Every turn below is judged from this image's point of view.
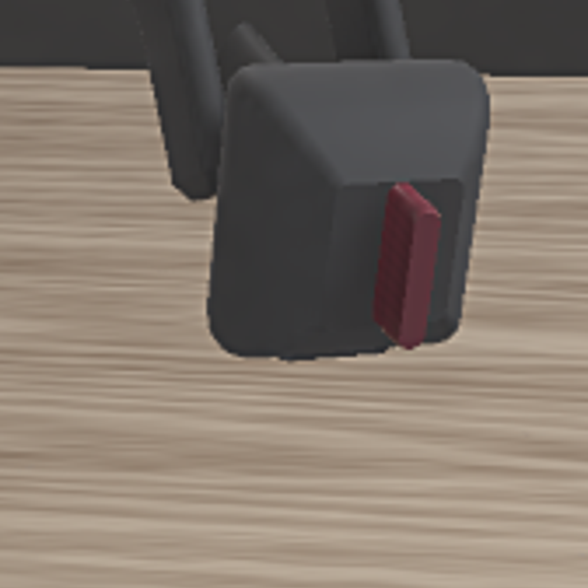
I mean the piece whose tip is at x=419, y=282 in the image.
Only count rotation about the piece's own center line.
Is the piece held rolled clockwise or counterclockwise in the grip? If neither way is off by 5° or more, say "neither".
clockwise
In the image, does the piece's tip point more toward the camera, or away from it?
toward
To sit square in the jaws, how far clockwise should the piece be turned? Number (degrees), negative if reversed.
-7.4
